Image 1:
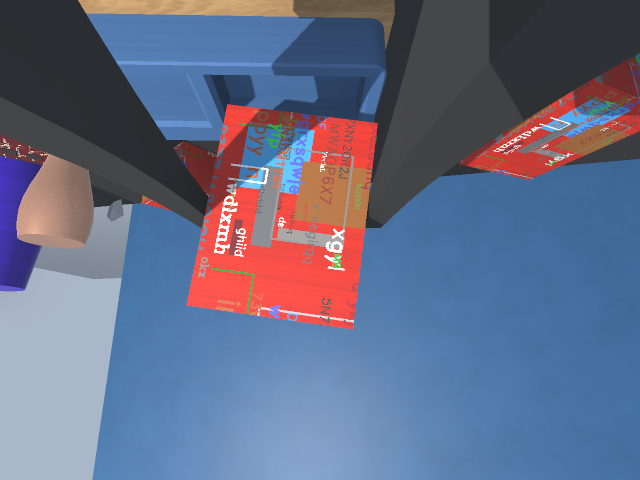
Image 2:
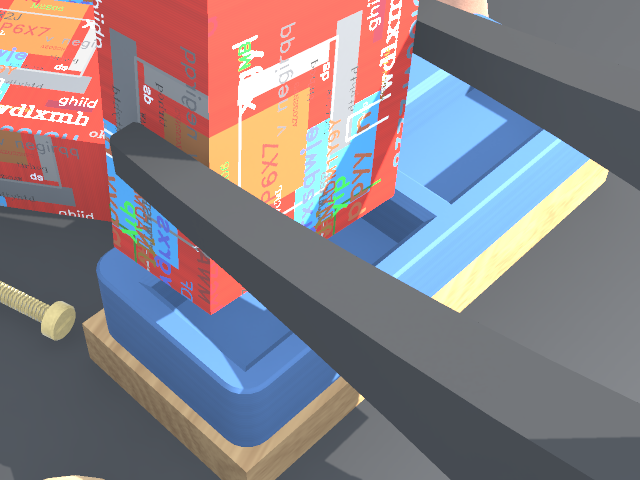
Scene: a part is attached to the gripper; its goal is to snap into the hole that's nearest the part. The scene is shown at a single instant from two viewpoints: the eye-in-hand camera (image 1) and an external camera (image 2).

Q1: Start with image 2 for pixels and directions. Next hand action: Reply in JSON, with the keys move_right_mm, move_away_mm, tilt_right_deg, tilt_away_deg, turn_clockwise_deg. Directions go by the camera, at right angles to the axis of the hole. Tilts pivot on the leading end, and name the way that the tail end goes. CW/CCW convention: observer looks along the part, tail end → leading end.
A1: {"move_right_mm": 7.1, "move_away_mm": 0.5, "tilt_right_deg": -2, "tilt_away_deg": -9, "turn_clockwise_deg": 1}
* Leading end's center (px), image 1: (304, 131)
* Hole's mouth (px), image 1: (290, 104)
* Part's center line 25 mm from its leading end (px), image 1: (294, 188)
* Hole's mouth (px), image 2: (292, 247)
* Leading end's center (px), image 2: (260, 220)
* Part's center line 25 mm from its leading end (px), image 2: (262, 123)
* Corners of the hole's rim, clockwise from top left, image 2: (150, 281), (331, 153), (425, 216), (245, 360)
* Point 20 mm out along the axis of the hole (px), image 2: (293, 185)
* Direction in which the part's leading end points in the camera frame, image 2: [-0.06, 0.78, 0.62]
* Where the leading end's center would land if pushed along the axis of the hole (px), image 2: (260, 249)
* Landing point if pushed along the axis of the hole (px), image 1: (304, 112)
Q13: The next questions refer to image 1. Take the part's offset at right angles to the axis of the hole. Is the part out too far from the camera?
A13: Yes
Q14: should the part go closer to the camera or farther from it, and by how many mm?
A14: closer to the camera, 4 mm
